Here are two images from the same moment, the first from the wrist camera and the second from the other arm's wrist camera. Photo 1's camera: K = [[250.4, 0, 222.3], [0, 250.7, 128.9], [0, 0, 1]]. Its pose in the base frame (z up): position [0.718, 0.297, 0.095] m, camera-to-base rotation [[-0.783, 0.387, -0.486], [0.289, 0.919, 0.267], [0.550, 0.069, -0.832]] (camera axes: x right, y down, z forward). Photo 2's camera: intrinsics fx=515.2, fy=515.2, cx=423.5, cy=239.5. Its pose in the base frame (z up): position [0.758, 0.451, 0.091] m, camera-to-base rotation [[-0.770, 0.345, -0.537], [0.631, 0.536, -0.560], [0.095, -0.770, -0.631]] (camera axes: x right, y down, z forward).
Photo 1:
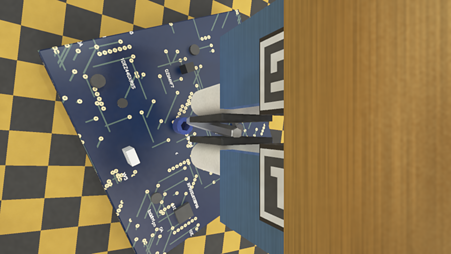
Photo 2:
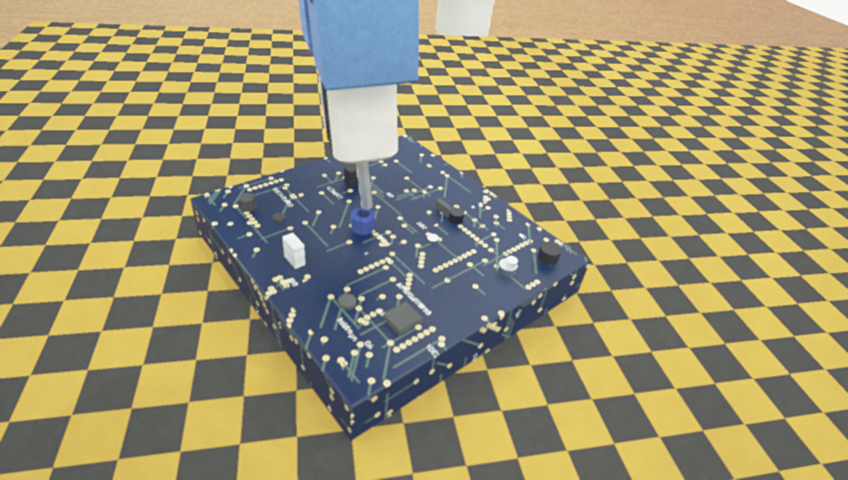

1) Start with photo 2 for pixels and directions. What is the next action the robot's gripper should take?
Swing the held bit's rear end 6° to the right and 4° further from the camera, pivoting on its tip. Roll it 23° anticlockwise, as seen from its rear end. Shift the held bit 1 mm to the left and 3 mm nearer to the camera. Then push it straight in.
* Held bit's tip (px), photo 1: (189, 120)
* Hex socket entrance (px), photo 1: (185, 126)
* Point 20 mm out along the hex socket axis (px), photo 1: (204, 128)
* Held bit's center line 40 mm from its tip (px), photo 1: (224, 129)
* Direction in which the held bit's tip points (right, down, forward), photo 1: [-0.44, -0.12, 0.89]
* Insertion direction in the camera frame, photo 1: [-0.55, -0.07, 0.83]
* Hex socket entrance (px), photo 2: (363, 213)
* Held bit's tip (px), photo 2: (367, 206)
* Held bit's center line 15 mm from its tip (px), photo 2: (363, 174)
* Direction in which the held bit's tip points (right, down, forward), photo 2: [0.01, 0.72, 0.69]
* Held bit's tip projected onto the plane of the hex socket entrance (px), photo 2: (367, 208)
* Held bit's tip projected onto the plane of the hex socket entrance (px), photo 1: (189, 120)
